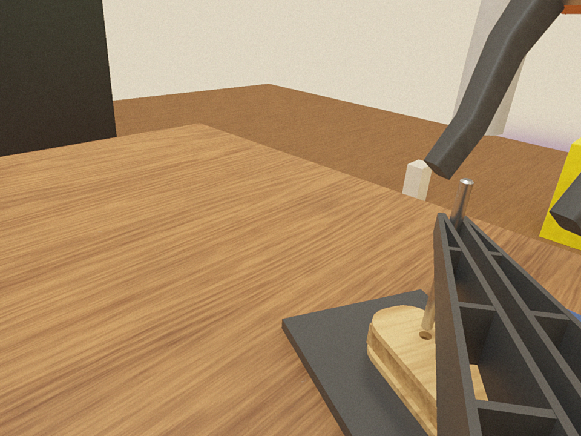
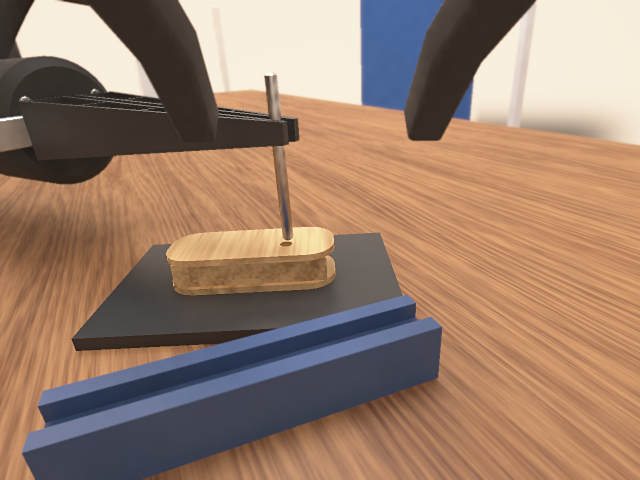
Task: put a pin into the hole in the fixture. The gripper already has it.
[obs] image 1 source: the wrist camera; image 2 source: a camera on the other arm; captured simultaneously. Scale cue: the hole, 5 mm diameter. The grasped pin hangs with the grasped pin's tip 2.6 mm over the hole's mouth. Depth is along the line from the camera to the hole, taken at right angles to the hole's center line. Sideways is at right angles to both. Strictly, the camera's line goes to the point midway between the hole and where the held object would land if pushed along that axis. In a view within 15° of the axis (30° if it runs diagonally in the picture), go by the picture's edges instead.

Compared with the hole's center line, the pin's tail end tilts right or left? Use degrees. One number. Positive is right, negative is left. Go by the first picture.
+1
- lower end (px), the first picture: (426, 328)
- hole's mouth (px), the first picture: (425, 335)
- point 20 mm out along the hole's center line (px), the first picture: (436, 292)
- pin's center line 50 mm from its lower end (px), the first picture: (458, 211)
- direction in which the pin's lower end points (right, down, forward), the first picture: [-0.08, 0.90, 0.44]
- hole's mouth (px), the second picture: (286, 243)
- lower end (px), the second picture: (288, 238)
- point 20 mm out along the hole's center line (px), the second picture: (281, 196)
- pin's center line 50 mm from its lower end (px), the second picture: (274, 108)
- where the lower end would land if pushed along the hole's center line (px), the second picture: (288, 244)
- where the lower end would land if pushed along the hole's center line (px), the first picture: (425, 333)
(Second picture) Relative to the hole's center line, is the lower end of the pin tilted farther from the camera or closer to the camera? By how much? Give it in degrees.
farther, 1°
